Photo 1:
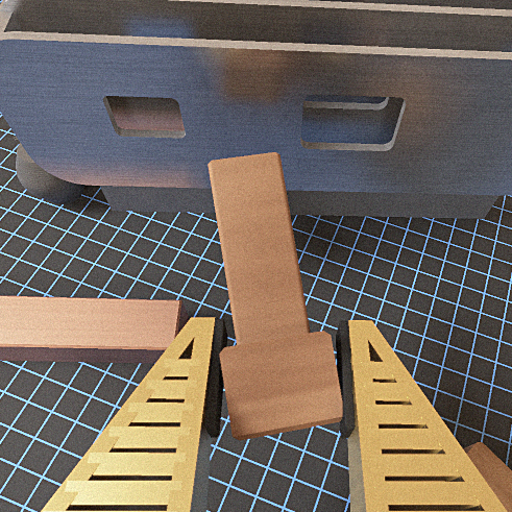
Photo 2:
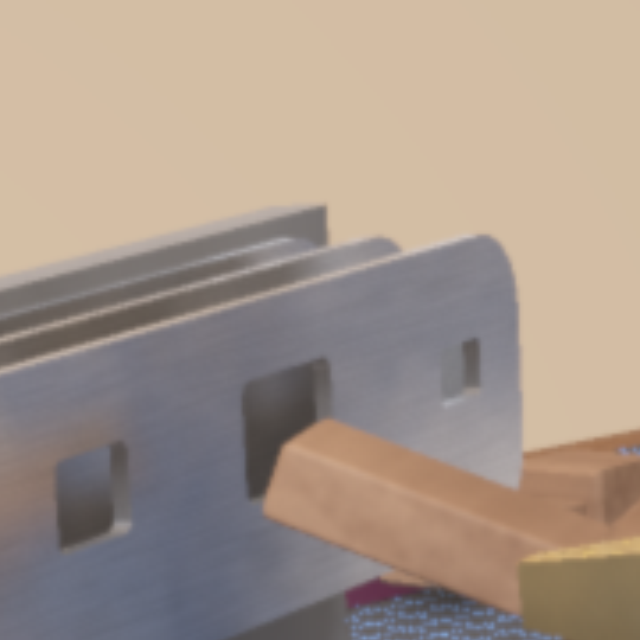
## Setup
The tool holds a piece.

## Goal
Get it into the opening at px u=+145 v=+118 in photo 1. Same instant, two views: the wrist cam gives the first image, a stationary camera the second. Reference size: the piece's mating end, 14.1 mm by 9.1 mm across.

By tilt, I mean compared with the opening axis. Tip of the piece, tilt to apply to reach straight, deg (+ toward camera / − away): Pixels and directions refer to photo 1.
-19.3°
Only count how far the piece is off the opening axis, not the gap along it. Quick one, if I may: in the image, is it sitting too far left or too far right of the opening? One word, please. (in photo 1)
right
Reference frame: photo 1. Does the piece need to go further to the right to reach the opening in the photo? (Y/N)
N
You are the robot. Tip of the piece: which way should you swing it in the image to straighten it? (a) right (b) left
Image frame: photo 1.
a
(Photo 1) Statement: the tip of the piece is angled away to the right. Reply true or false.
false
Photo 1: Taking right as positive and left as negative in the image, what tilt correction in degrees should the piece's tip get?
15.2°
